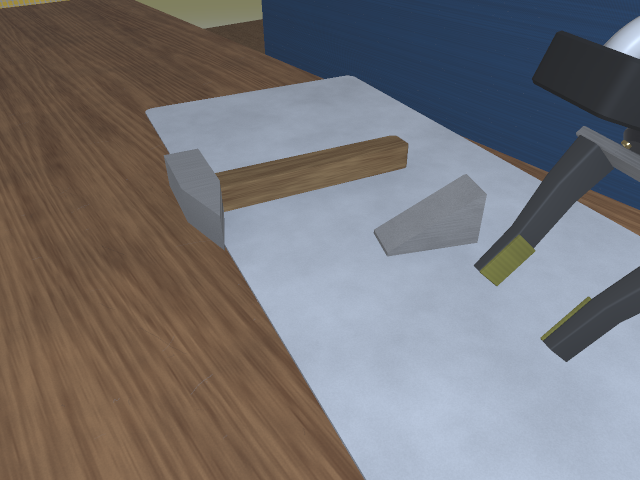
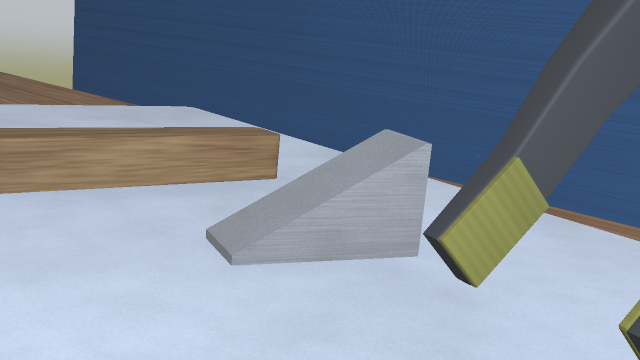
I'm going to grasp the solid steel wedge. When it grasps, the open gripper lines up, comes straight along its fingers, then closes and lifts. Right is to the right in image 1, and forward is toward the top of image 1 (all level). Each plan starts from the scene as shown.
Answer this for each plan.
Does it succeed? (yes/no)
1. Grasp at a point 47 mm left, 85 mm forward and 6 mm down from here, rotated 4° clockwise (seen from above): yes
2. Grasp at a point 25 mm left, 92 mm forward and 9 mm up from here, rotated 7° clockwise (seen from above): yes
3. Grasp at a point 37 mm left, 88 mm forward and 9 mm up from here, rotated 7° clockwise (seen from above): no
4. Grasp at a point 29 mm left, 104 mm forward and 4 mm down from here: no
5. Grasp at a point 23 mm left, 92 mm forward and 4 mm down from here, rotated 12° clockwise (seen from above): yes
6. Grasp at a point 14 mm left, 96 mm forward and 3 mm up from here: yes
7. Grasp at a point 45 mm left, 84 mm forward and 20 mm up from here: no
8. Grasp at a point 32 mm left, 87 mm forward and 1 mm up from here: yes
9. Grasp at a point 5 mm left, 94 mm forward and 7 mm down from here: yes
